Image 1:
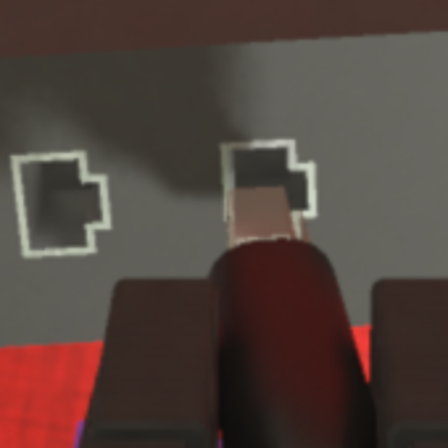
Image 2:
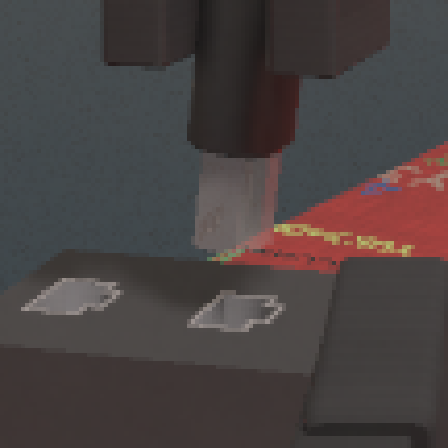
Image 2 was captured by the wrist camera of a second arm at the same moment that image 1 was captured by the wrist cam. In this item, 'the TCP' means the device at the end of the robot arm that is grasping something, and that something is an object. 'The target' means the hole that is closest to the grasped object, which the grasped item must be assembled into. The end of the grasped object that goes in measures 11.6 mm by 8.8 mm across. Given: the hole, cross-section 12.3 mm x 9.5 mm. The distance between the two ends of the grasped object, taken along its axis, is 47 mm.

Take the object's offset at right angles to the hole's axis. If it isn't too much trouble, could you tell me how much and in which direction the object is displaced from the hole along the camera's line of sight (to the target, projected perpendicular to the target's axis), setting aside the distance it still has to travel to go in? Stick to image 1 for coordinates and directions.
0.7 mm toward the camera
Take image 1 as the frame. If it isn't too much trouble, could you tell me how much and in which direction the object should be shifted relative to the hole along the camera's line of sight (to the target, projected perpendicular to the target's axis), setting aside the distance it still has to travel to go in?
0.7 mm away from the camera
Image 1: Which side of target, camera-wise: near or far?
Near.
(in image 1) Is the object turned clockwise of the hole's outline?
Yes.
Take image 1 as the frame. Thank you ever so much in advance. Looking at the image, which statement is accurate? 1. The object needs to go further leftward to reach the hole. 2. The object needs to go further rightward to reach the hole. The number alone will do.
2
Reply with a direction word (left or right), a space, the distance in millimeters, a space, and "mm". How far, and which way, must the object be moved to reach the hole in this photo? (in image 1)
right 0.8 mm
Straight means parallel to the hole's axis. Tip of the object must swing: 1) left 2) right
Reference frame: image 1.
2
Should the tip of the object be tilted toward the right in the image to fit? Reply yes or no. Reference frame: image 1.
yes
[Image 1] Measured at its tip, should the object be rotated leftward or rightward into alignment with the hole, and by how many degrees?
Rightward, 6°
